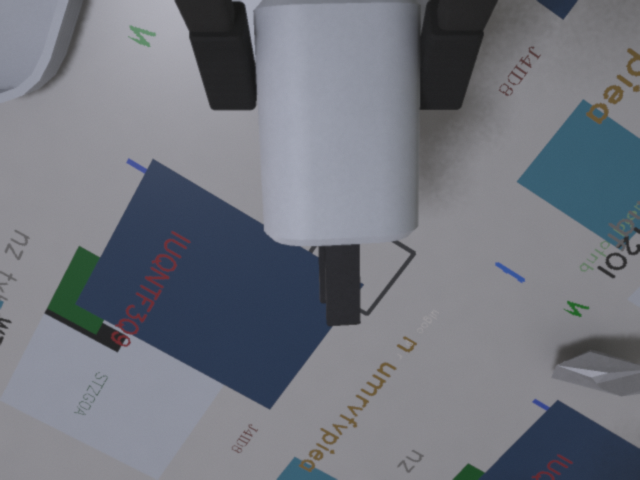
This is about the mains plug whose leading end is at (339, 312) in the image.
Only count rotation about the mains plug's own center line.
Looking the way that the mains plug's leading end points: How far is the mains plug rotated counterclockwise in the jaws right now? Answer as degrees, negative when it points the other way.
7

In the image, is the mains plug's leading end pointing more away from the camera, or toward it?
Away

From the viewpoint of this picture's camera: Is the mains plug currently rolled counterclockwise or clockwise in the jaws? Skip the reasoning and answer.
Counterclockwise

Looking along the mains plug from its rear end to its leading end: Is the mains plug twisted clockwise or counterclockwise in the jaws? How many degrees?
Counterclockwise, 7°

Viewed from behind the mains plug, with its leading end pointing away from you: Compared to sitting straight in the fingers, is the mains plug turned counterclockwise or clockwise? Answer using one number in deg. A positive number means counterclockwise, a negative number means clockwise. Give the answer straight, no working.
7
